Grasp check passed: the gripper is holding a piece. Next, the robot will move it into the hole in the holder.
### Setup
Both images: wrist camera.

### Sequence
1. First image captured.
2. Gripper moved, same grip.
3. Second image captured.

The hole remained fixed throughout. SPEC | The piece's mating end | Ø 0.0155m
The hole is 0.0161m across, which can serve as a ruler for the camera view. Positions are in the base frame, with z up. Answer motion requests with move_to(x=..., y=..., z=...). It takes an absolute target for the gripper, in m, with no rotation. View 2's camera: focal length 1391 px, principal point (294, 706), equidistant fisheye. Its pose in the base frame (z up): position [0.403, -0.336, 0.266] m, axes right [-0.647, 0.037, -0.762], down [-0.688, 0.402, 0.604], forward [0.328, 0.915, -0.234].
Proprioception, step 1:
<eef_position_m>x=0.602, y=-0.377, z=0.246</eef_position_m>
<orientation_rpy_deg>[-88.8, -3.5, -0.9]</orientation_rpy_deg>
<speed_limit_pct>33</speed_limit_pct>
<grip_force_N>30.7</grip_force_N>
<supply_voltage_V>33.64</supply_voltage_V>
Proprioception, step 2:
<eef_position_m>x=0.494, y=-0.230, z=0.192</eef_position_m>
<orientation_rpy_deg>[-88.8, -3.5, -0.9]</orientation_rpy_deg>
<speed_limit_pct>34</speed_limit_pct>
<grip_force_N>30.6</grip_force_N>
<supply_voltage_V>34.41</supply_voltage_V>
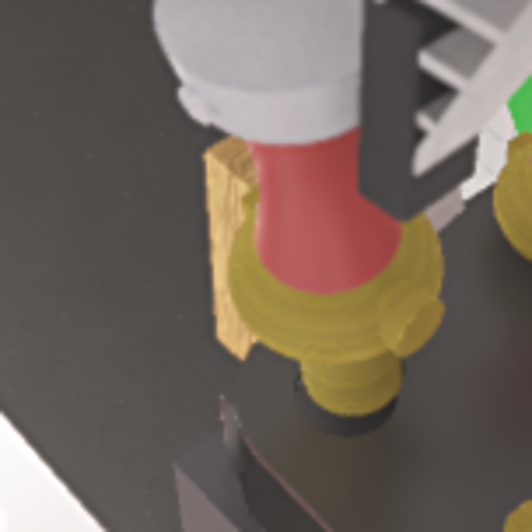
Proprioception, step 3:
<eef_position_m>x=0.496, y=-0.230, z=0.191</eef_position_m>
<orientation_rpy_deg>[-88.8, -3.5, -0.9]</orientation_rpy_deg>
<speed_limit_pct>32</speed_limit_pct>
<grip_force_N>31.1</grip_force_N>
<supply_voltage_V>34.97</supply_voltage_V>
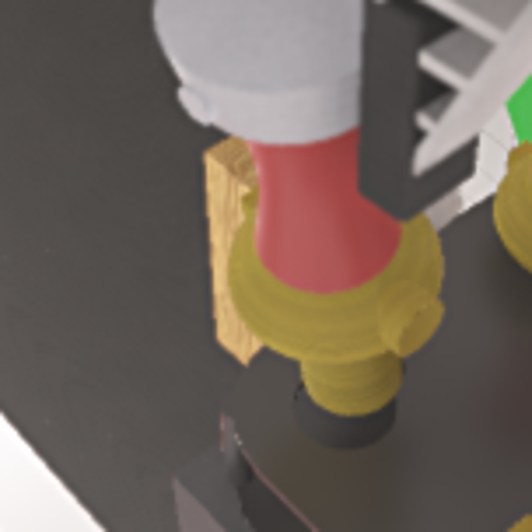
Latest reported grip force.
31.1 N
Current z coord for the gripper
0.191 m
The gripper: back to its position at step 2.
move_to(x=0.494, y=-0.230, z=0.192)
